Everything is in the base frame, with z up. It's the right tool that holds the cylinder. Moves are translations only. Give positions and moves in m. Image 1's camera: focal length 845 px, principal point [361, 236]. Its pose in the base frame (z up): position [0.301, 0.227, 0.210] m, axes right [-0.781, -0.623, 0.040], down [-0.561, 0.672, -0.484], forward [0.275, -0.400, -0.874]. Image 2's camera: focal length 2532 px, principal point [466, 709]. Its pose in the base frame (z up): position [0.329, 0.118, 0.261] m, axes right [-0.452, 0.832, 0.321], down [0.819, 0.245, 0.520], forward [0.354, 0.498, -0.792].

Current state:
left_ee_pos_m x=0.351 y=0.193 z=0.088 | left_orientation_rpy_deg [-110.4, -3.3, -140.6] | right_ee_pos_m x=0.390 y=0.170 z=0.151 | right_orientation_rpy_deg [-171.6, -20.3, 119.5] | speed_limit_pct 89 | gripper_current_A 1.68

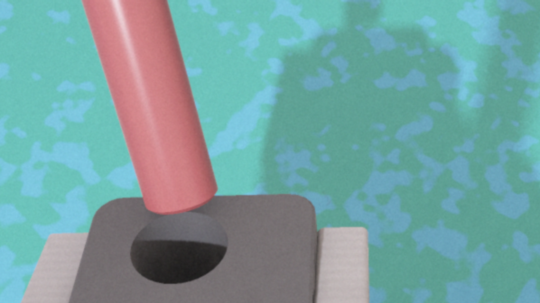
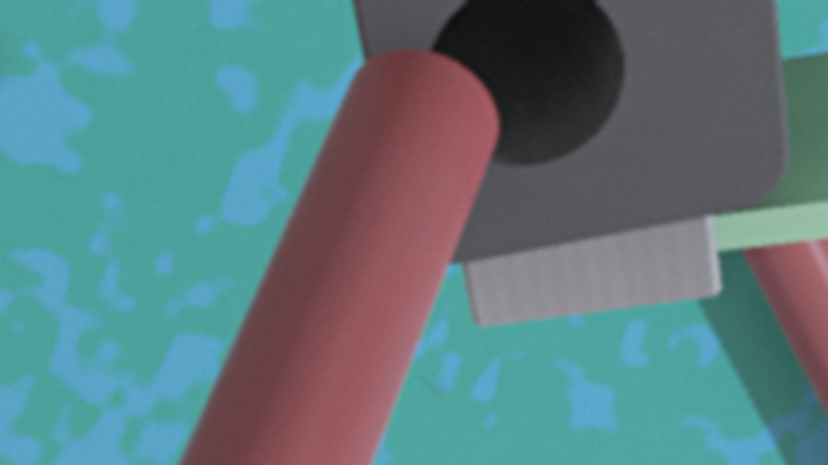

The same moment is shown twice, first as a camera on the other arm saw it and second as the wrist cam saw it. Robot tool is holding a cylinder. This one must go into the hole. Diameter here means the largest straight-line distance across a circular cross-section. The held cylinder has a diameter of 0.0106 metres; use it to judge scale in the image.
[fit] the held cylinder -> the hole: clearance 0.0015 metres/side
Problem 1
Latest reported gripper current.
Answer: 1.68 A
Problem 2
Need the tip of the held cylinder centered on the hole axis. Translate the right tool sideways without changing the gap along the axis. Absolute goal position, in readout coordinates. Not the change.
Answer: x=0.386 y=0.175 z=0.153
